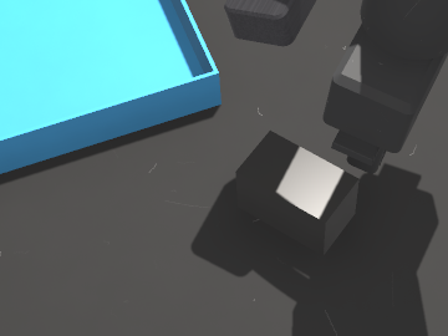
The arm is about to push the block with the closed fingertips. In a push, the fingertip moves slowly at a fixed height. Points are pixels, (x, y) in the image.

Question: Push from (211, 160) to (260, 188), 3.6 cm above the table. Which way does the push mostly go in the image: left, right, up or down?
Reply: right

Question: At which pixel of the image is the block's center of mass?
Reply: (296, 193)

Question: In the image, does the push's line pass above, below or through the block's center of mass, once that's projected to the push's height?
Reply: Below it

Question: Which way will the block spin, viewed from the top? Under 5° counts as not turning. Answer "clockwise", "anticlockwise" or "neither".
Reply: anticlockwise
